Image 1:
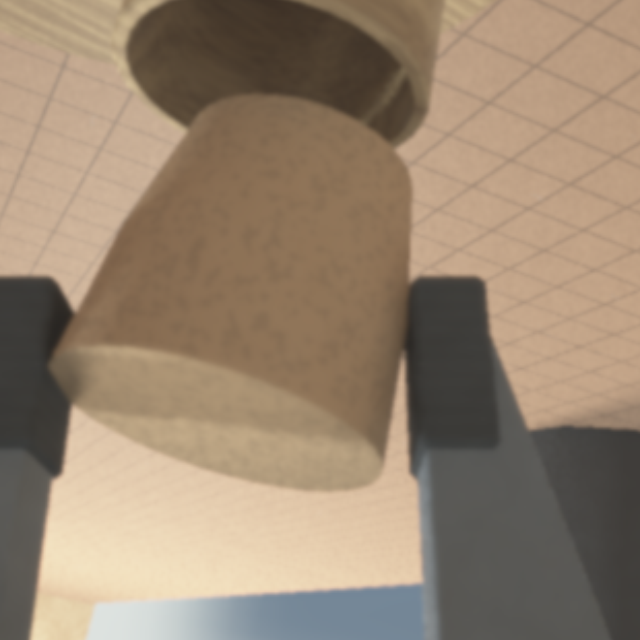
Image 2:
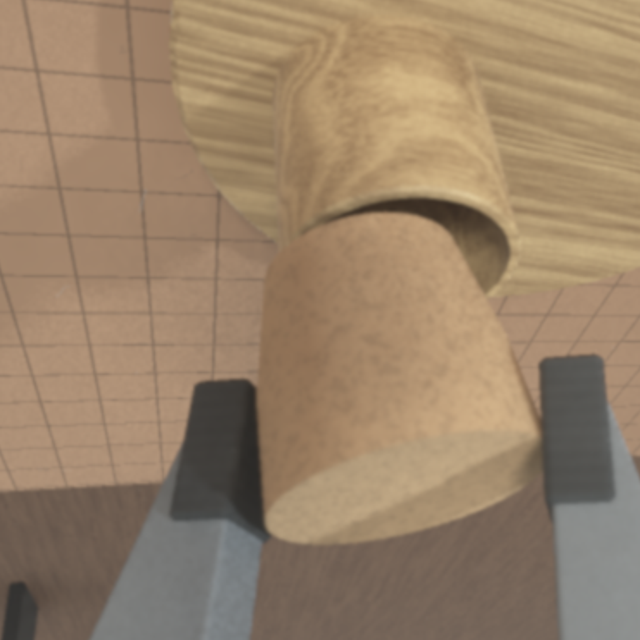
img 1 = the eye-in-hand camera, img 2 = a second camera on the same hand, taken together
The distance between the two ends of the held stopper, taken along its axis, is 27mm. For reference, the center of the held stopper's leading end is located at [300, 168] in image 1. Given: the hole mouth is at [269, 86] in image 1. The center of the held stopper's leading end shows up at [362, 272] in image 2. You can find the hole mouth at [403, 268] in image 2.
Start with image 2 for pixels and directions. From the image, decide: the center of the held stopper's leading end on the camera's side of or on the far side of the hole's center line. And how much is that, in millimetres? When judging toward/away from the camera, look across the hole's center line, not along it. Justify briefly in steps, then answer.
Image 2: leading end at [362, 272], hole at [403, 268]
Image 1: leading end at [300, 168], hole at [269, 86]
Let g be the gap along the axis, d the offset away from image 2's camera, and s the offset to the right in image 2
s ≈ -4.8 mm
In image 2 it looks -0.2 mm out along the axis: 0.82 g + 0.58 d + 0.02 s = -0.2
In image 1 it looks 7.0 mm out along the axis: 0.84 g - 0.54 d = 7.0
Solving: g = 4.3 mm, d = -6.3 mm
=> Camera's side, 6.3 mm
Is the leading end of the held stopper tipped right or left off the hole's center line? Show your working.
Leading end at [362, 272]
20 mm back along its center line: [399, 431]
If it were straight, that would be at [380, 431]
The difference has a component of 18.9 px right
At about 9.81 px/mm, that's 18.9 / 9.81 = 1.9 mm
Its tail end leans asin(1.9 / 20) = 5° that way, so its leading end points left
=> Left
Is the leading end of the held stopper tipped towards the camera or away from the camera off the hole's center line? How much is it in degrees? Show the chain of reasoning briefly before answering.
Leading end at [362, 272]
20 mm back along its center line: [399, 431]
If it were straight, that would be at [380, 431]
The difference has a component of 4.3 px away from the camera
At about 4.05 px/mm, that's 4.3 / 4.05 = 1.1 mm
Its tail end leans asin(1.1 / 20) = 3° that way, so its leading end points towards the camera
=> Towards, 3°
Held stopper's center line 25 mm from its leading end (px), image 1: [219, 408]
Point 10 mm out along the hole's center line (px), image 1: [246, 178]
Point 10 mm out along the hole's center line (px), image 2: [413, 336]
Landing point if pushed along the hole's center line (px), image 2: [359, 243]
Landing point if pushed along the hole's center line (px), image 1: [308, 131]
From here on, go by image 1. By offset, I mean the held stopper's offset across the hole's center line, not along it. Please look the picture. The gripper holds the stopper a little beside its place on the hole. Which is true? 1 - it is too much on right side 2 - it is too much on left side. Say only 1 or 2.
1
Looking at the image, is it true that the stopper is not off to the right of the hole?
No
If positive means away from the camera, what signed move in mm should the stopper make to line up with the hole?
-6.4 mm
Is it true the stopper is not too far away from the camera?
No
